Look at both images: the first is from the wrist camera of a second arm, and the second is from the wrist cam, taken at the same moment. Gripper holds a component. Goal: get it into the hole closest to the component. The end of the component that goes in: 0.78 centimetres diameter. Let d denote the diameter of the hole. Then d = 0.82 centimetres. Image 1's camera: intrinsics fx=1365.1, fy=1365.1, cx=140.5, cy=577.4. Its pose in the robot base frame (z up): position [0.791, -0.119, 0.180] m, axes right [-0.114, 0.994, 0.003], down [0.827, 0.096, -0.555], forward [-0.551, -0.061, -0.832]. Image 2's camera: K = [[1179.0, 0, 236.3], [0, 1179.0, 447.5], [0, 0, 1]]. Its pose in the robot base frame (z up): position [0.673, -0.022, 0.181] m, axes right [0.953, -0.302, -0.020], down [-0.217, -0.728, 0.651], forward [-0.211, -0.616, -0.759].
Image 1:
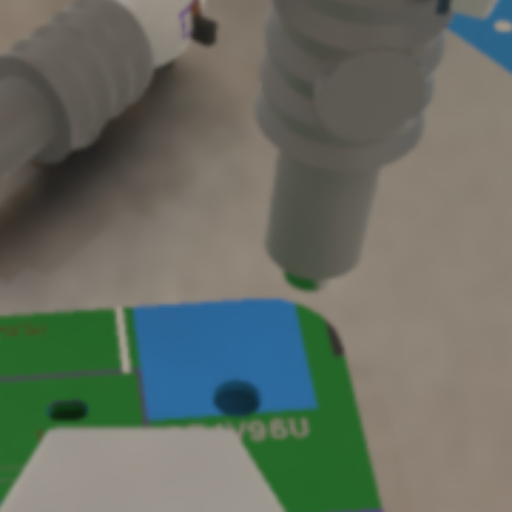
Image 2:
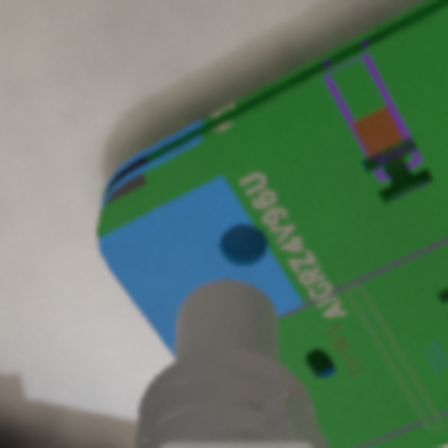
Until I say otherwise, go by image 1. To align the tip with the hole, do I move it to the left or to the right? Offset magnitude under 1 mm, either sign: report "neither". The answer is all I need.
Left
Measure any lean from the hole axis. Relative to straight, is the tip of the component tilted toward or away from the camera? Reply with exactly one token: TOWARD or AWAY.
AWAY
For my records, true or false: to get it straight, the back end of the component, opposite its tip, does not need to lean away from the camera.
False
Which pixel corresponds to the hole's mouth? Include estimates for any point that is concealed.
[237, 398]
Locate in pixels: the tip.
[308, 273]
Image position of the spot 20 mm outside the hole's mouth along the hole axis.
[245, 312]
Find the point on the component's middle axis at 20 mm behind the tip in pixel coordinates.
[328, 166]
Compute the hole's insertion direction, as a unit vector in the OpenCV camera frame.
[0.00, 0.55, 0.83]
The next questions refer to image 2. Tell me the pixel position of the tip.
[227, 301]
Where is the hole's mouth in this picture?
[244, 245]
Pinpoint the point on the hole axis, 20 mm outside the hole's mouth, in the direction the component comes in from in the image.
[242, 312]
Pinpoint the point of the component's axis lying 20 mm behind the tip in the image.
[226, 381]
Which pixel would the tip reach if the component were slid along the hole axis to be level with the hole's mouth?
[232, 199]
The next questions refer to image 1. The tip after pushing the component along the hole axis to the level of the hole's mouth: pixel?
[289, 406]
